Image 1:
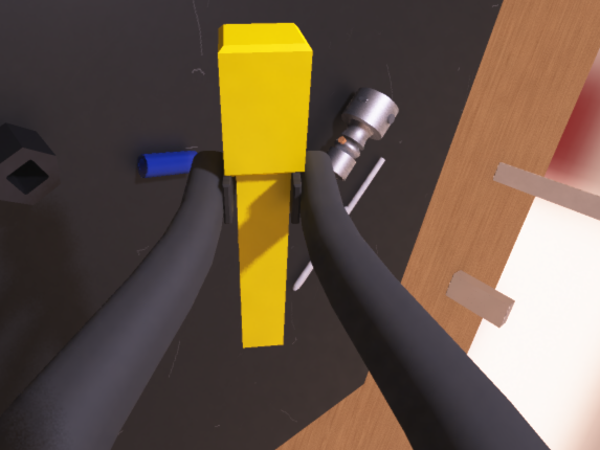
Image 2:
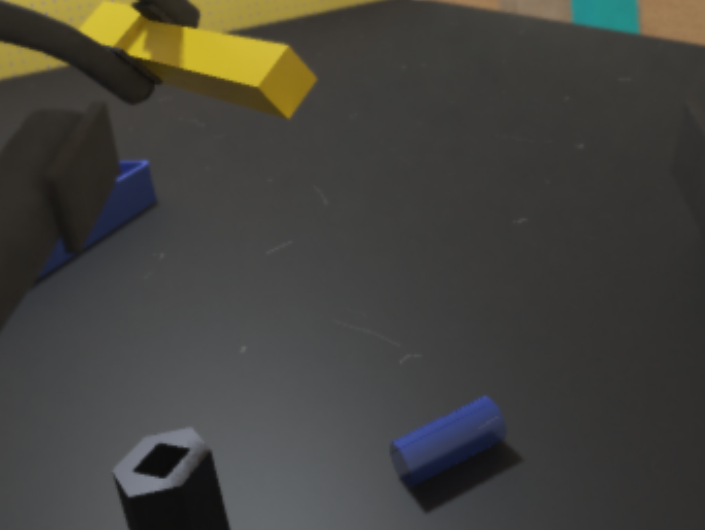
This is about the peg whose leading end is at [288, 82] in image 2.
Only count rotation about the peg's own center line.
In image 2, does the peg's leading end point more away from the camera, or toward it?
toward
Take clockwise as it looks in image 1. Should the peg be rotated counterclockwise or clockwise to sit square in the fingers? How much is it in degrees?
clockwise, 5°
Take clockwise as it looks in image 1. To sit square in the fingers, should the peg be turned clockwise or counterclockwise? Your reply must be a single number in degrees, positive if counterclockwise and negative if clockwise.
-5
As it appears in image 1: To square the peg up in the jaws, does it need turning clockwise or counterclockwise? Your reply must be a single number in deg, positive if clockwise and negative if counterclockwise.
5
